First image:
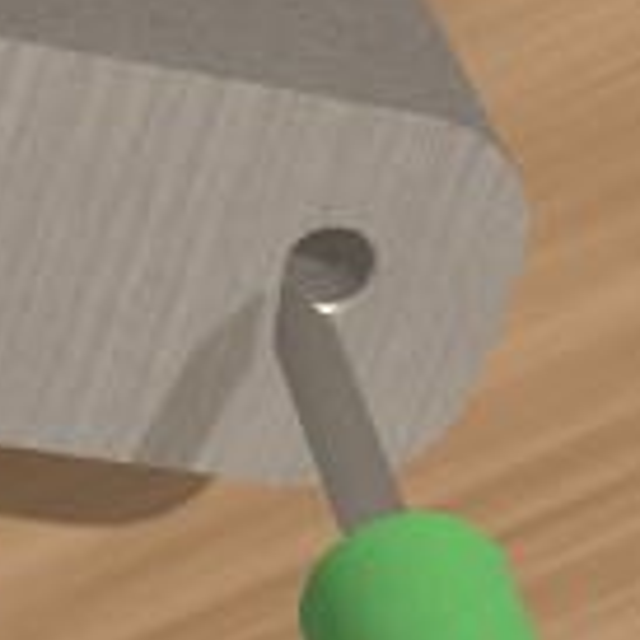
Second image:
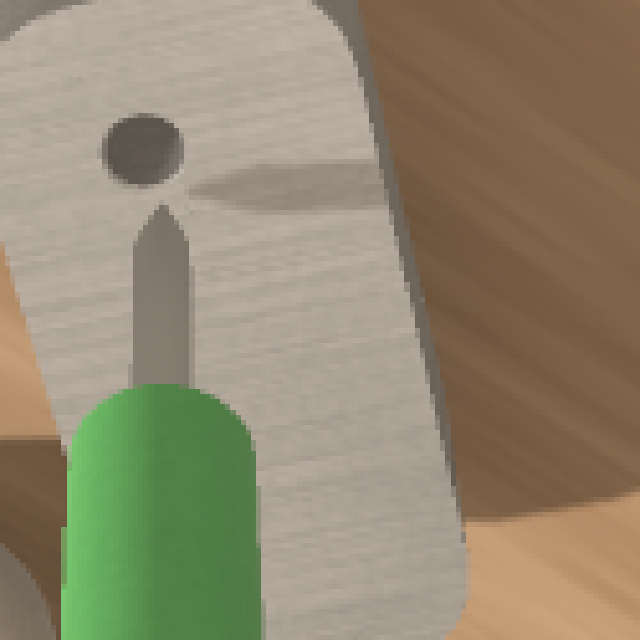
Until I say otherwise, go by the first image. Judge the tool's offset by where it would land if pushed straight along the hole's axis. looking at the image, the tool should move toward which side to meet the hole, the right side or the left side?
the right side
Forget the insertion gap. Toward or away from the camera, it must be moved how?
Away from the camera
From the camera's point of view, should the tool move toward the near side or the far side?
Toward the far side.
